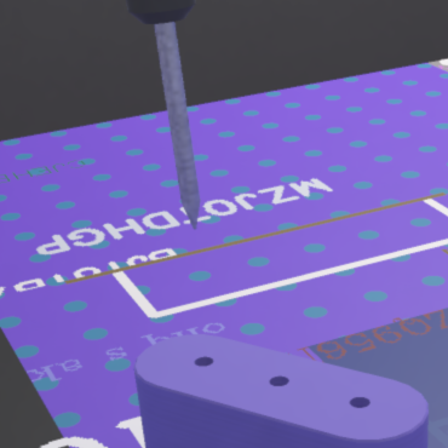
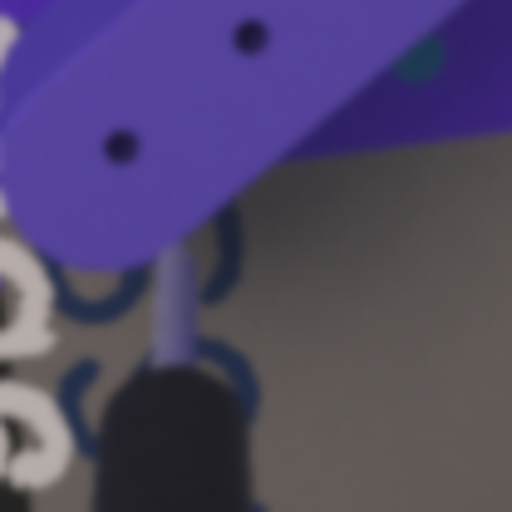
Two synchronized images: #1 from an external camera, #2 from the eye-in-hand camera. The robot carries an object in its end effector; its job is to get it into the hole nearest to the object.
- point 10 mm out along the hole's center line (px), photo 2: (128, 179)
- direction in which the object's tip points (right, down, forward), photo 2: [0.00, -0.26, 0.97]
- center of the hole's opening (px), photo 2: (122, 147)
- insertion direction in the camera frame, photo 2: [-0.09, -0.23, 0.97]
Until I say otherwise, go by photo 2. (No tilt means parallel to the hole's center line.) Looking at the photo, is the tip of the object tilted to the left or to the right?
To the right.
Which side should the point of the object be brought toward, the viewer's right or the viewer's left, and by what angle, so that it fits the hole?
The viewer's left, 5°
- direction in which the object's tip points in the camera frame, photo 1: [0.10, 0.87, 0.48]
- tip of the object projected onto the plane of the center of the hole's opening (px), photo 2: (153, 145)
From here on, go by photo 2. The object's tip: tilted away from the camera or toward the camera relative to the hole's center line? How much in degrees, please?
0°
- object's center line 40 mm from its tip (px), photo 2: (173, 455)
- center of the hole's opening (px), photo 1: (203, 361)
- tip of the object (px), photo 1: (194, 229)
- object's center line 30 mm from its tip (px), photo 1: (168, 51)
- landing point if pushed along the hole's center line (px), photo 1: (208, 368)
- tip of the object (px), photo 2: (177, 243)
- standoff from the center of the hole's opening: 28.2 mm
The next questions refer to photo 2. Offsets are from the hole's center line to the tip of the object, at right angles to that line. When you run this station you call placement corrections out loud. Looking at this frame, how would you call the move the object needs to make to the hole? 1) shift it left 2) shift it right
1
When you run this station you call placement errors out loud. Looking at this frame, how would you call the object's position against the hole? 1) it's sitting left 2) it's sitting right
2
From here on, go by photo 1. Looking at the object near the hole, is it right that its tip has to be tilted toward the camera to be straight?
No
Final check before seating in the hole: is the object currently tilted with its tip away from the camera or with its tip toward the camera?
It is tilted with its tip 5° toward the camera.
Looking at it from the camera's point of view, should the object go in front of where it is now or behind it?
behind
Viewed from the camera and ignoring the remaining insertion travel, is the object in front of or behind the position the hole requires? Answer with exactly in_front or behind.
in_front
